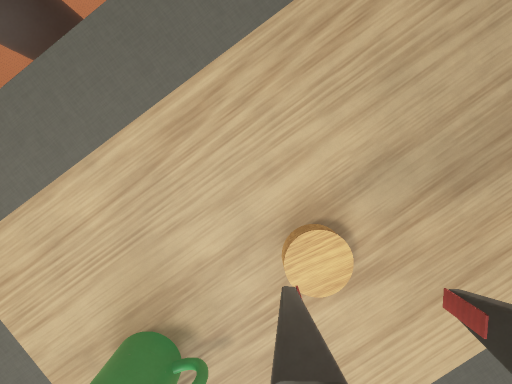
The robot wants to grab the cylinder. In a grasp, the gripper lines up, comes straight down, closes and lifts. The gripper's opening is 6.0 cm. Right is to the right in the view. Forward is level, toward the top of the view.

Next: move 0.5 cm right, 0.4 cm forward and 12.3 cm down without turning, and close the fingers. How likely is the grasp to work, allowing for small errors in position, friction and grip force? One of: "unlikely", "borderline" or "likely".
unlikely
